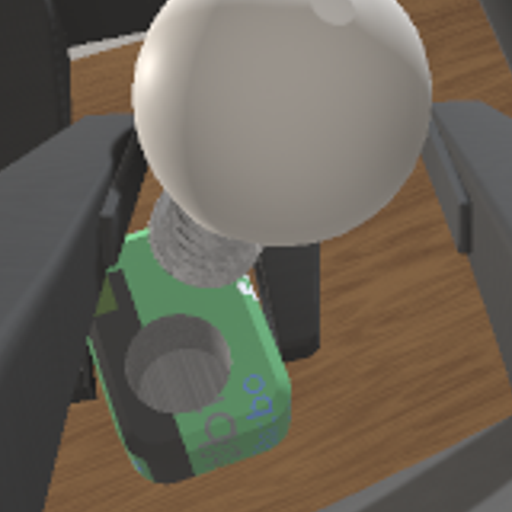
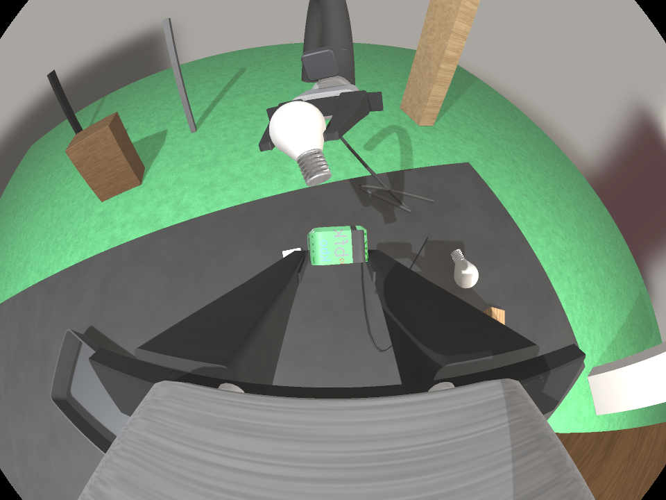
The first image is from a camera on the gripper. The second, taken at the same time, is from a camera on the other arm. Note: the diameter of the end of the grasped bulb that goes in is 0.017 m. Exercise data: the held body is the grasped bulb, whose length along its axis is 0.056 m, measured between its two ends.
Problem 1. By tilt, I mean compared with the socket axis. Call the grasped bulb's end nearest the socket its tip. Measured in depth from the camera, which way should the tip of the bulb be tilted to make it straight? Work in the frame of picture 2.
Away from the camera
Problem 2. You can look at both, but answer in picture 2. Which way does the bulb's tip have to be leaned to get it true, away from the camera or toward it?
Away
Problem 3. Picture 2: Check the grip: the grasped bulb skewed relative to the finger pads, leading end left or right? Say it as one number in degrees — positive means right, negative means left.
19
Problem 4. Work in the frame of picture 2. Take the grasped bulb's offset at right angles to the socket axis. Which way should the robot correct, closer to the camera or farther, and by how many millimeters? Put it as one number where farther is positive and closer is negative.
+7.5 mm
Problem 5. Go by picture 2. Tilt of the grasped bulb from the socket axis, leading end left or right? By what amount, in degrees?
19° right
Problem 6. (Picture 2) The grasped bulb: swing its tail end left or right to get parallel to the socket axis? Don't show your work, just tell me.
Right
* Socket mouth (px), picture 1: (178, 363)
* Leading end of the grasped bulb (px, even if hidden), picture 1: (201, 239)
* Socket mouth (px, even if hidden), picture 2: (335, 229)
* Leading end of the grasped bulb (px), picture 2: (319, 180)
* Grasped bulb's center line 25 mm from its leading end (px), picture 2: (304, 145)
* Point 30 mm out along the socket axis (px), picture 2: (332, 181)
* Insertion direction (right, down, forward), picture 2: [0.06, 1.00, 0.05]
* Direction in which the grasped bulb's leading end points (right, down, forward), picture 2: [0.37, 0.93, 0.01]
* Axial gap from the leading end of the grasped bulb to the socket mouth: 29.0 mm
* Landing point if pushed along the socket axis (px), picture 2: (322, 229)
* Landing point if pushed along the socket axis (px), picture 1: (214, 313)
